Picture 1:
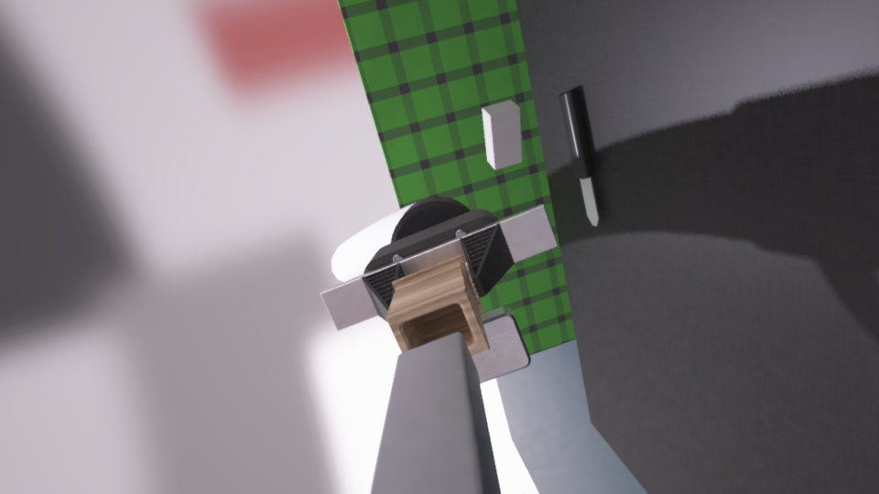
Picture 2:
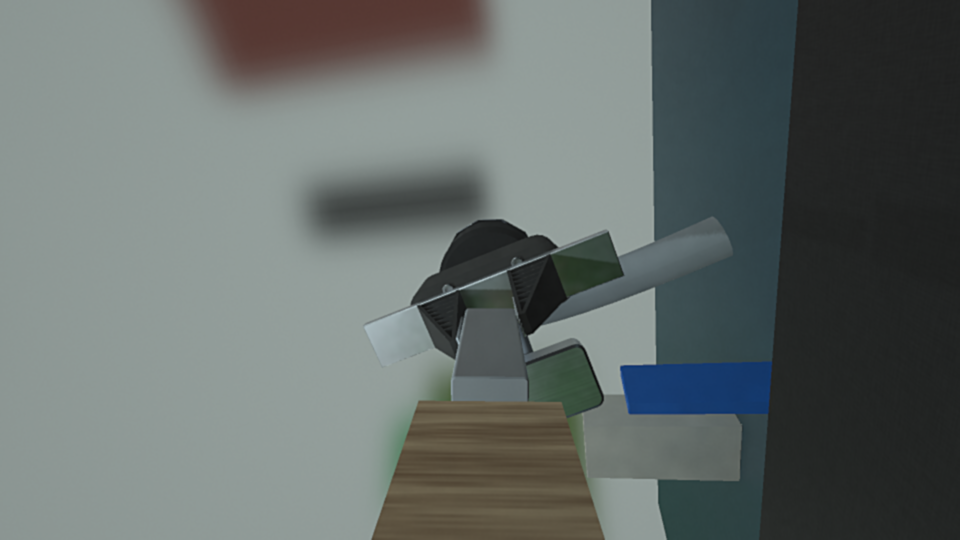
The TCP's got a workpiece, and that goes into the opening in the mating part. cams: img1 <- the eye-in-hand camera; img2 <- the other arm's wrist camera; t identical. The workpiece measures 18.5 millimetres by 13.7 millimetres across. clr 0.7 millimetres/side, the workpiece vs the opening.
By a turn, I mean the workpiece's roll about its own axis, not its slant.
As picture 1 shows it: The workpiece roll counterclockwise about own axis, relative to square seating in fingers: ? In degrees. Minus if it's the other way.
22
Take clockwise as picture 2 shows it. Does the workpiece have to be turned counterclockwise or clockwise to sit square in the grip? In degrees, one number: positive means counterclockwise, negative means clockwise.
22
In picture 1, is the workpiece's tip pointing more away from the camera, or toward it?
away
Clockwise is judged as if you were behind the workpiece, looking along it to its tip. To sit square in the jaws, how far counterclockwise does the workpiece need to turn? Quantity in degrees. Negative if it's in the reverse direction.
-22
